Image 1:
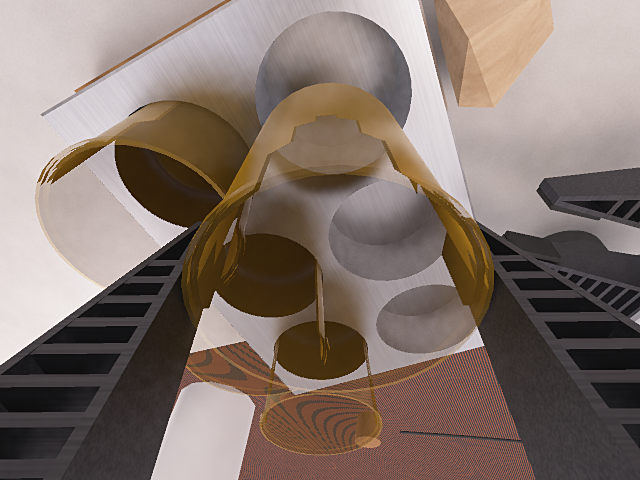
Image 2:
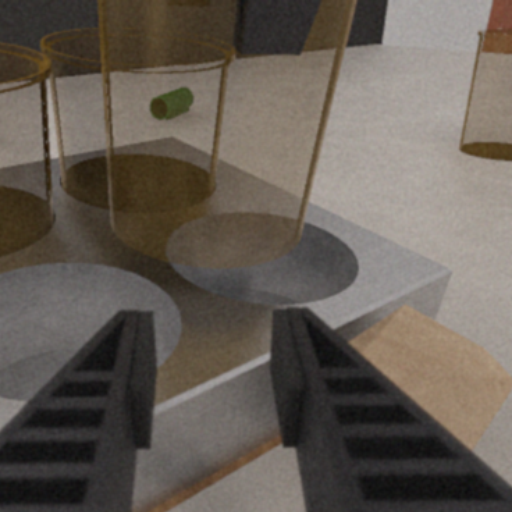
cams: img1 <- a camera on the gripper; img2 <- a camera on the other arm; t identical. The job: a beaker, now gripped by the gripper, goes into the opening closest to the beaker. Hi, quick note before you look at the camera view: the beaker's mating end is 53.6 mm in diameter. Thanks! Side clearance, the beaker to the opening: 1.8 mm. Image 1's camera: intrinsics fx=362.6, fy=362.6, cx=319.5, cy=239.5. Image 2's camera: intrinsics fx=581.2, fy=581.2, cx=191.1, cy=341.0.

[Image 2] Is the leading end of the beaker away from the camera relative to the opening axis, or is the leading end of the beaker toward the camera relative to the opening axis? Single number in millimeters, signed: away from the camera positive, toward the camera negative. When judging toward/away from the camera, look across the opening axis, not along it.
-5

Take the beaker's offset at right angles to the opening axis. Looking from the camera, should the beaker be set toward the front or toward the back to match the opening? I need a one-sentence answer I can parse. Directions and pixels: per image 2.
It should be set toward the back.

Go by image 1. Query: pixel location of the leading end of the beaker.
(330, 159)

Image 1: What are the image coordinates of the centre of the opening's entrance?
(333, 102)

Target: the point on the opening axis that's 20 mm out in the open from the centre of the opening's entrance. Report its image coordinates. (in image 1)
(335, 120)

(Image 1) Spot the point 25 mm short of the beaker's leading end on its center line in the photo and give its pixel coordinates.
(331, 191)

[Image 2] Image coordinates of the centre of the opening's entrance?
(261, 252)

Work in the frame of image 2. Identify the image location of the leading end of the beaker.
(206, 221)

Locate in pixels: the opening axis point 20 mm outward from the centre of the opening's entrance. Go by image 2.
(270, 187)

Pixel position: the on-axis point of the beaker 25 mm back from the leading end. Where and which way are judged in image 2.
(213, 131)

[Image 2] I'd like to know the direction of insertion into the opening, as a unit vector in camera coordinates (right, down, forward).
[-0.06, 0.80, 0.59]

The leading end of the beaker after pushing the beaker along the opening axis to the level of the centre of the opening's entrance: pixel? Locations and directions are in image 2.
(203, 254)

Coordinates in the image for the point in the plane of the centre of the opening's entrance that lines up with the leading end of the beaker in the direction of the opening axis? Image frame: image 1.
(329, 148)

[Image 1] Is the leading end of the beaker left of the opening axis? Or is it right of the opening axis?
left

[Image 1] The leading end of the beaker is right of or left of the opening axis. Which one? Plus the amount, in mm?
3 mm left

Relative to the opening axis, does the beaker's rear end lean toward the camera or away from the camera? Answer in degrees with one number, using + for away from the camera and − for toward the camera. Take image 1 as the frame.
-1
